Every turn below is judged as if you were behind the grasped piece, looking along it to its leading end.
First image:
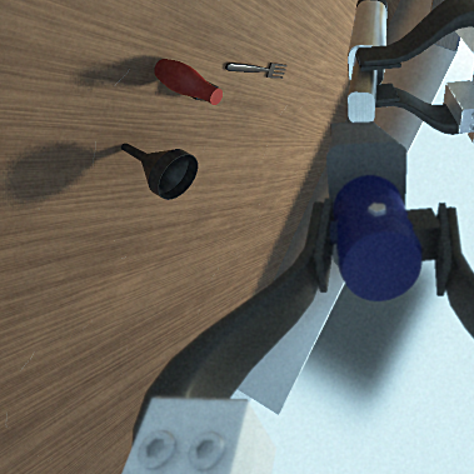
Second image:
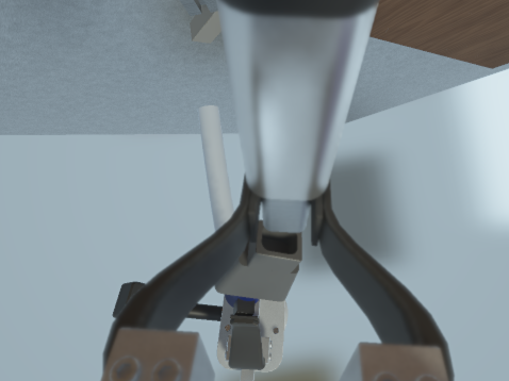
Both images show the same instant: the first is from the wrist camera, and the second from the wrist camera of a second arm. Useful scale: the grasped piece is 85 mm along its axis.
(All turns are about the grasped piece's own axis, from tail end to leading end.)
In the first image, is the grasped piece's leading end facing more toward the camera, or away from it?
away

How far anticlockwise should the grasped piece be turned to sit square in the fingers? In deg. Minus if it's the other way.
-2
